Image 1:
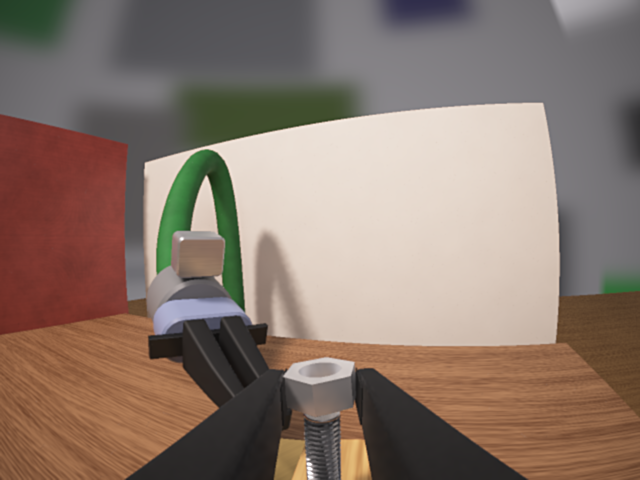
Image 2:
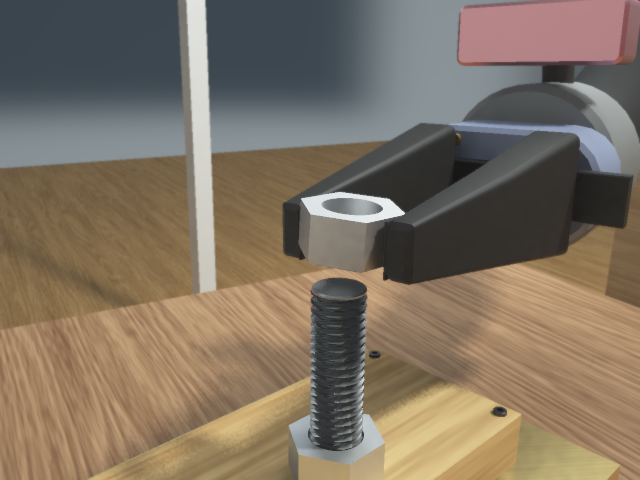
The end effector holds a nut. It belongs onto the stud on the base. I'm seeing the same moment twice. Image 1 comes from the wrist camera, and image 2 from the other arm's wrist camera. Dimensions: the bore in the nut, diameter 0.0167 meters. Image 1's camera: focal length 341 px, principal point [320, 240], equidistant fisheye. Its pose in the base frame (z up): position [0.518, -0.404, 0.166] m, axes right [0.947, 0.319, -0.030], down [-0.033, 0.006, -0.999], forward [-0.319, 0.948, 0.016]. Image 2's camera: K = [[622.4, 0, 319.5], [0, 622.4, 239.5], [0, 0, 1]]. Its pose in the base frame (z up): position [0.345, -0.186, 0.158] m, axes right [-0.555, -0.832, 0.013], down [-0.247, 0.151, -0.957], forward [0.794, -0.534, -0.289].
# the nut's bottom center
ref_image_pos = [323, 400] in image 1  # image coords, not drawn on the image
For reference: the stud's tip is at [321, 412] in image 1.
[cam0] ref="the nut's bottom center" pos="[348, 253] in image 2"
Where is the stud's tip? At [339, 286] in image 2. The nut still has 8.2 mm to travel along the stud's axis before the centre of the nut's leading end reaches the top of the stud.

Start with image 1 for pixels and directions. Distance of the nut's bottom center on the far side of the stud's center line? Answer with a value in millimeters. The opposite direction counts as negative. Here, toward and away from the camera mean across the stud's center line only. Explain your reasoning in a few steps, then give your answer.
Image 1: bottom at [323, 400], stud at [321, 412]
Image 2: bottom at [348, 253], stud at [339, 286]
Let g be the gap along the axis, d the offset away from image 1's camera, and s the offset to the right in image 1
s ≈ 0.7 mm
In image 1 it looks 4.9 mm out along the axis: 0.88 g + 0.47 d = 4.9
In image 2 it looks 9.3 mm out along the axis: 0.93 g - 0.29 d + 0.21 s = 9.3
Solving: g = 8.3 mm, d = -5.1 mm
So: -5.1

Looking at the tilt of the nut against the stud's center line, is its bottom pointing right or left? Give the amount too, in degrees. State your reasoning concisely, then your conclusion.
Bottom at [323, 400]
10 mm back along its center line: [320, 377]
If it were straight, that would be at [322, 377]
The difference has a component of 1.6 px left
At about 2.56 px/mm, that's 1.6 / 2.56 = 0.6 mm
Its back end leans asin(0.6 / 10) = 3° that way, so its bottom points right
So: right, 3°
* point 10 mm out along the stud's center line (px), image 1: [321, 391]
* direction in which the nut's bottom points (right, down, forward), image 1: [0.09, 1.00, -0.02]
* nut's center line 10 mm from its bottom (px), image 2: [351, 218]
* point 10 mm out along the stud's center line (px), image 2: [340, 252]
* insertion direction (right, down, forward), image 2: [-0.01, 0.96, 0.29]
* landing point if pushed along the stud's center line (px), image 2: [347, 281]
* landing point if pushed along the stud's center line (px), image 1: [323, 417]

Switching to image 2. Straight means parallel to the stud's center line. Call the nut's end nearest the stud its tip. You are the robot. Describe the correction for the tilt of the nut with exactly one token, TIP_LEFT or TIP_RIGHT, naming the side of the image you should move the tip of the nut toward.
TIP_RIGHT

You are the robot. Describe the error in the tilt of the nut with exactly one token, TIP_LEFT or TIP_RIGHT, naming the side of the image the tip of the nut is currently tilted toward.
TIP_LEFT
